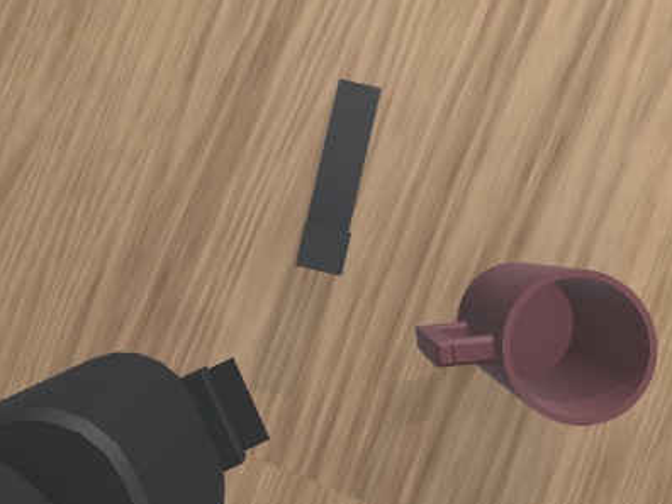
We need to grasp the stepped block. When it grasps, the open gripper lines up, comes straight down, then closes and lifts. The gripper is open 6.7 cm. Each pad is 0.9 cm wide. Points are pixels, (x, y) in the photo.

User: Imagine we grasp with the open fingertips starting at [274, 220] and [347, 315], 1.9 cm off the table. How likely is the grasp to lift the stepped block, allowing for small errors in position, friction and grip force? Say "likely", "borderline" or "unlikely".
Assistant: unlikely
